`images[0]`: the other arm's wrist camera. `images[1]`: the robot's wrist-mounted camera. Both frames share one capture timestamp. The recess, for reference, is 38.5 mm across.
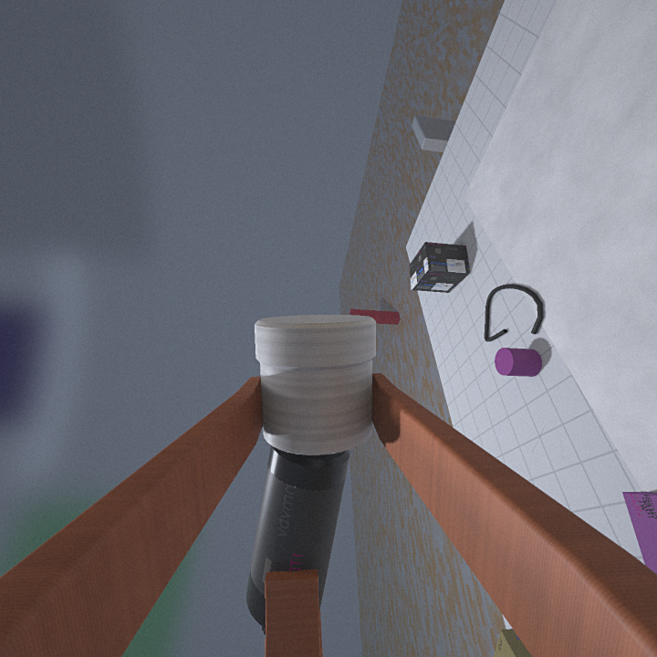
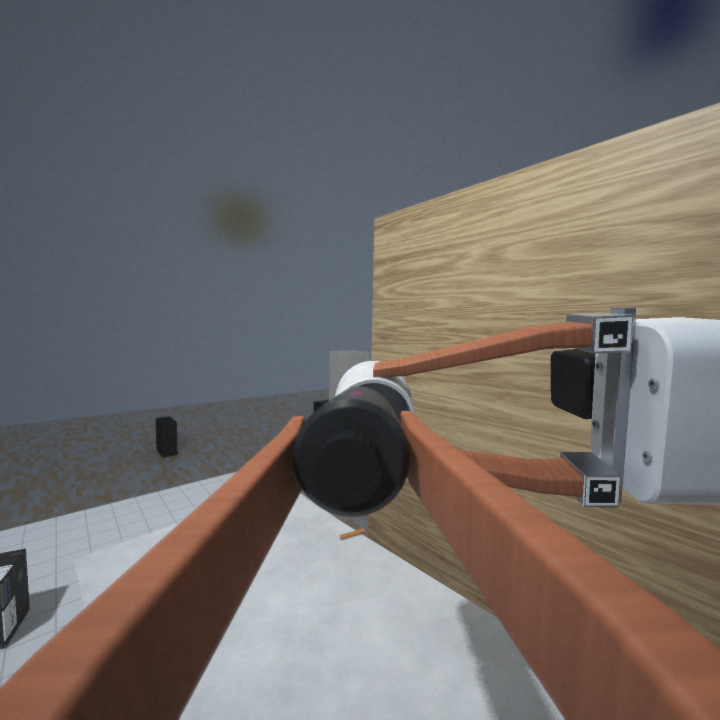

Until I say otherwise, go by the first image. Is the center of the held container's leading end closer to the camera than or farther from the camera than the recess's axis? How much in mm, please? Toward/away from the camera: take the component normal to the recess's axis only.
6.1 mm farther
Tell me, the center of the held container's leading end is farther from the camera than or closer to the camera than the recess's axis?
Farther
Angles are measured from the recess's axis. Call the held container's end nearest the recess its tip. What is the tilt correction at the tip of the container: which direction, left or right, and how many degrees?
Left, 11°
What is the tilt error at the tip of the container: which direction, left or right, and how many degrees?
Right, 11°
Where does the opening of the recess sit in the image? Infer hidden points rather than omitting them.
(318, 428)
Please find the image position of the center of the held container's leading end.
(311, 441)
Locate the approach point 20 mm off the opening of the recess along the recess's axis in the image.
(319, 476)
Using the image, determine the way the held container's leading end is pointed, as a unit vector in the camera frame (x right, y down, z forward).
[0.17, -0.98, -0.10]
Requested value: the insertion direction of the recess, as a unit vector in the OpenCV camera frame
[-0.02, -0.99, -0.10]
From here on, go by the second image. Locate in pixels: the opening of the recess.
(373, 419)
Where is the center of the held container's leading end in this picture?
(360, 420)
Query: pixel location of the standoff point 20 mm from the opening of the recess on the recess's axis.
(373, 434)
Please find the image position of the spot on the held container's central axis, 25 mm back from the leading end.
(358, 429)
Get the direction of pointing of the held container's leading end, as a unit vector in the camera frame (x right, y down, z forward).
[0.04, 0.02, 1.00]
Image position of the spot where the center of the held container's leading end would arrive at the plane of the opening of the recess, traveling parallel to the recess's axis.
(361, 415)
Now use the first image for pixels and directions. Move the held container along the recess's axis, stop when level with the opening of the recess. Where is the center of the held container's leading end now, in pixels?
(311, 423)
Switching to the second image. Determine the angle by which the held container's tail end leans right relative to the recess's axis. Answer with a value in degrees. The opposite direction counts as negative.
-1
